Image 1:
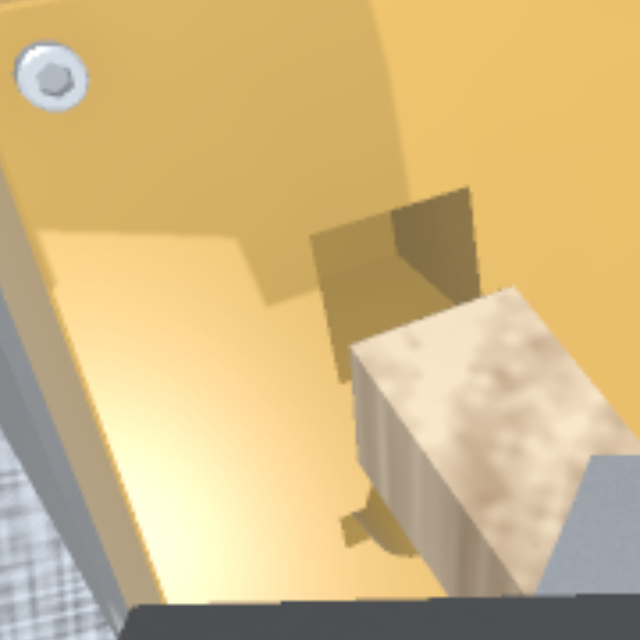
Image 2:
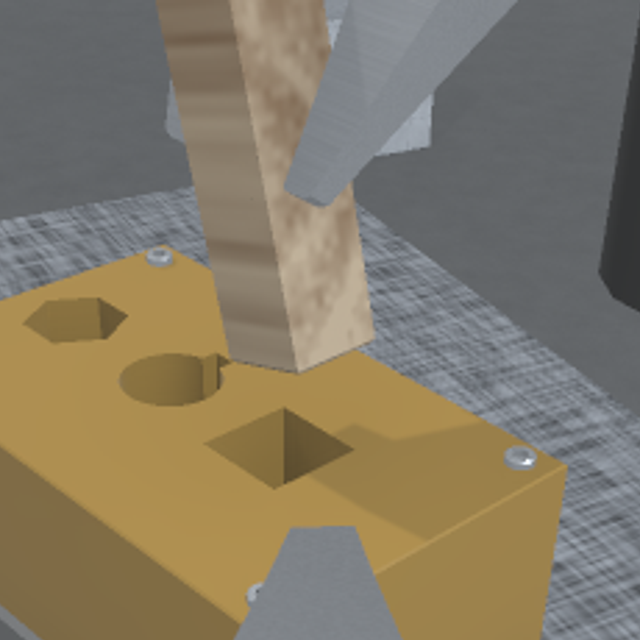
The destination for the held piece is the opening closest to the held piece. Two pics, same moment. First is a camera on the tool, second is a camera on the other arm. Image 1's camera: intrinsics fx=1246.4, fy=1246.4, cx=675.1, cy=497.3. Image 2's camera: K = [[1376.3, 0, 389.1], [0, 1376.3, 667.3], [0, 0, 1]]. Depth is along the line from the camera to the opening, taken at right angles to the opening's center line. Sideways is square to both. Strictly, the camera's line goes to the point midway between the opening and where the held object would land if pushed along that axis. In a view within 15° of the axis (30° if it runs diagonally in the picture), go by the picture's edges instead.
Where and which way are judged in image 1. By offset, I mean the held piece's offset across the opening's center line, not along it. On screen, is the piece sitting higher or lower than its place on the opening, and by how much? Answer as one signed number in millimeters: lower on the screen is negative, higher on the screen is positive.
-4 mm

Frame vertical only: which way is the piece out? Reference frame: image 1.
Toward the bottom

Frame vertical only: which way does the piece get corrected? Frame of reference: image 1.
Toward the top

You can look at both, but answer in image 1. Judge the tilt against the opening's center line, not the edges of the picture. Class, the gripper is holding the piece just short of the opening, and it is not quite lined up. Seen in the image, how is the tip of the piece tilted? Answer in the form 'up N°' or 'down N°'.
up 8°

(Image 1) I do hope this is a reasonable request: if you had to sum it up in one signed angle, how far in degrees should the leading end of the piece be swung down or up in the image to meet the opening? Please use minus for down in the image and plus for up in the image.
-8°

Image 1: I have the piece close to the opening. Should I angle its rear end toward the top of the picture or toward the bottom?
Top

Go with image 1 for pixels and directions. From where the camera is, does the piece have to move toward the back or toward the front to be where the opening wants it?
back

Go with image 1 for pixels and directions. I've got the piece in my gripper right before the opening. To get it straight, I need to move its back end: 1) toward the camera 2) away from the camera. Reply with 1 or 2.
1

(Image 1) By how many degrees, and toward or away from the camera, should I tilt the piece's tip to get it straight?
13 degrees, away from the camera.

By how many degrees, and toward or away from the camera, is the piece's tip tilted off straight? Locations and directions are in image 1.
13 degrees, toward the camera.
